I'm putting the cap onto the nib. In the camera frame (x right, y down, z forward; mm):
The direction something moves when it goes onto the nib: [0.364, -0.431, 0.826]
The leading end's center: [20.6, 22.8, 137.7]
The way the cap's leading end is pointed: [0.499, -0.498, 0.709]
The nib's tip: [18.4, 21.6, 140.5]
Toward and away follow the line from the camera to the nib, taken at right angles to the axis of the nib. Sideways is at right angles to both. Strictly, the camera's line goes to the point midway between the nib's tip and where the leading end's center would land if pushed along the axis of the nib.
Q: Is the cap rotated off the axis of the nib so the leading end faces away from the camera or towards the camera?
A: towards

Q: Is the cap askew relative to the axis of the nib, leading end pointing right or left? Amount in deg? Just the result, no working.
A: right, 7°

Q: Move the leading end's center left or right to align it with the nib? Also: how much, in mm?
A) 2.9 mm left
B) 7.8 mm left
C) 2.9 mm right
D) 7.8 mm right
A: A

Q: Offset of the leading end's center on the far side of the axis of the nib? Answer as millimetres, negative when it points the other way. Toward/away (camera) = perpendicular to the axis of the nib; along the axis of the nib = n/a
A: -1.0
